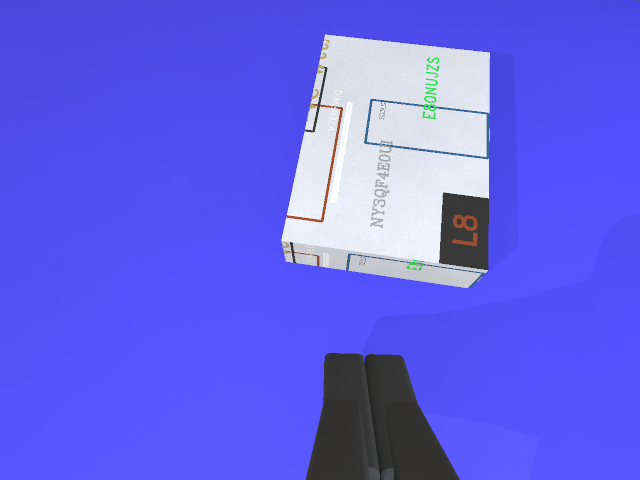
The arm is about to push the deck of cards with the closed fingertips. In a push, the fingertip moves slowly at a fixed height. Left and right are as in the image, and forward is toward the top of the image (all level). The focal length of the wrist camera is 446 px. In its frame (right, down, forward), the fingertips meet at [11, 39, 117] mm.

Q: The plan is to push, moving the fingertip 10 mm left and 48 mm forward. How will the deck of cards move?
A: It slides, and turns clockwise by about 10° (seen from above).

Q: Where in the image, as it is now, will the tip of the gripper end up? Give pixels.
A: [325, 223]

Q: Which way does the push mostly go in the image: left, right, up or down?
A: up

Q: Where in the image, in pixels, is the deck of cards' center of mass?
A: [392, 152]
